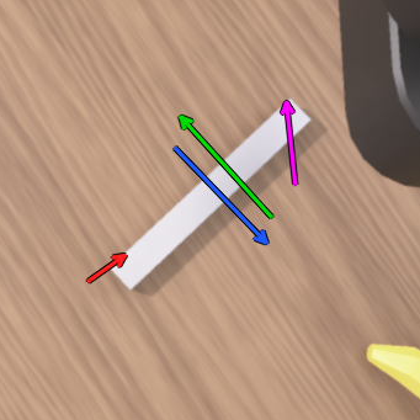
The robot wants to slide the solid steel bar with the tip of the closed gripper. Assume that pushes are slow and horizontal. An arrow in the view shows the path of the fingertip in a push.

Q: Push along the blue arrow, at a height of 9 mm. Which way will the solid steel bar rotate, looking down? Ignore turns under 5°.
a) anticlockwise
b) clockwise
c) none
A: b
